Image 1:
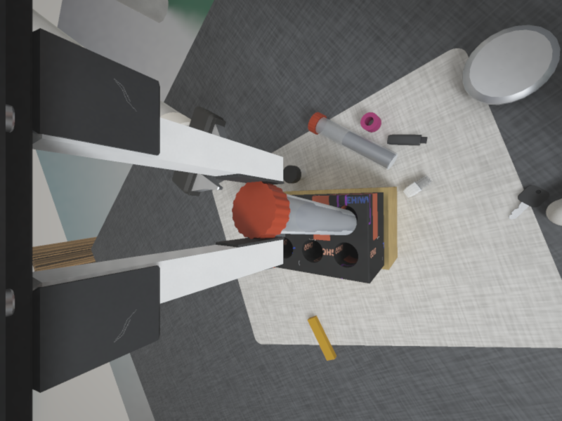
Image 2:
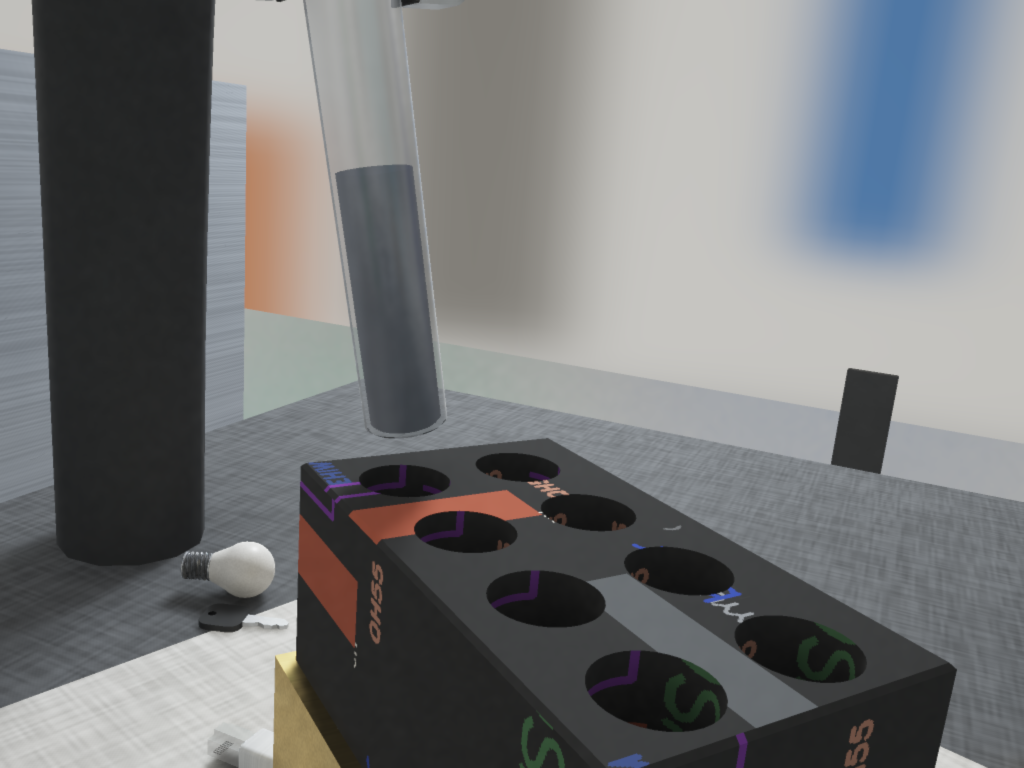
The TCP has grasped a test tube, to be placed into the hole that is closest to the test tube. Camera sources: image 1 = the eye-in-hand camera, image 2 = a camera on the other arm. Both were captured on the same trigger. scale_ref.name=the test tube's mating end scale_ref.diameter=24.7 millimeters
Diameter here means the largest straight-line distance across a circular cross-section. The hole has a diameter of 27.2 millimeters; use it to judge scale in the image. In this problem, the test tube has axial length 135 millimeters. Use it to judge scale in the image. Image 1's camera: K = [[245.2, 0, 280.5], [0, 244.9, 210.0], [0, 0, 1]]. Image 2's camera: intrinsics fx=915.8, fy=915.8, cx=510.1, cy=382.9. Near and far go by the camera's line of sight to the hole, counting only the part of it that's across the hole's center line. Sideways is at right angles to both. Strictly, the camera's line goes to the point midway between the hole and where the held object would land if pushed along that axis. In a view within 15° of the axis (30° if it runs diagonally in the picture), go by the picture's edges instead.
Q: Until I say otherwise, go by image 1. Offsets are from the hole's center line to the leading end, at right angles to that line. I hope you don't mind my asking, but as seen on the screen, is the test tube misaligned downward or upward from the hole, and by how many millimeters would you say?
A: Downward, 3.9 mm

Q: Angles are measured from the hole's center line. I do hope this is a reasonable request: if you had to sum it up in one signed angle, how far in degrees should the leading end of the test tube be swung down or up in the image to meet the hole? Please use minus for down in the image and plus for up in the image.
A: +10°

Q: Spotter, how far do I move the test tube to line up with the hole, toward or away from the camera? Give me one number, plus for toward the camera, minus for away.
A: -4.4 mm

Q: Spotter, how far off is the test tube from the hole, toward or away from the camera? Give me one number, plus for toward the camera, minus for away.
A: +4.4 mm

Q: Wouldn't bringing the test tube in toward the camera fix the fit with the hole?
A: No
